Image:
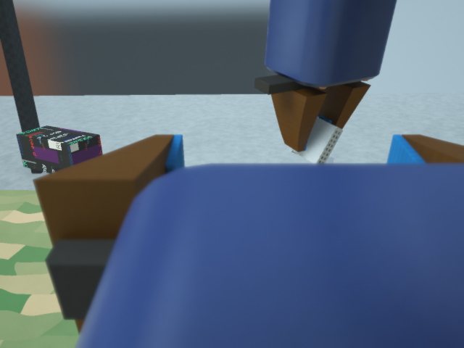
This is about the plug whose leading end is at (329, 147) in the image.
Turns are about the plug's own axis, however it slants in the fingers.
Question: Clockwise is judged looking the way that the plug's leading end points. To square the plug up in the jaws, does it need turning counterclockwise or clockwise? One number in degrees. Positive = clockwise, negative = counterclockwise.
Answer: 28

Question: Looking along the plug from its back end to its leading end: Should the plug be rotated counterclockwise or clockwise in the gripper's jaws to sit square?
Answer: Clockwise

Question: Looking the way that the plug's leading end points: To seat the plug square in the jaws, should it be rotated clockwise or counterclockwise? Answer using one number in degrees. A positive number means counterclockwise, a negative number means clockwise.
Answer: -28
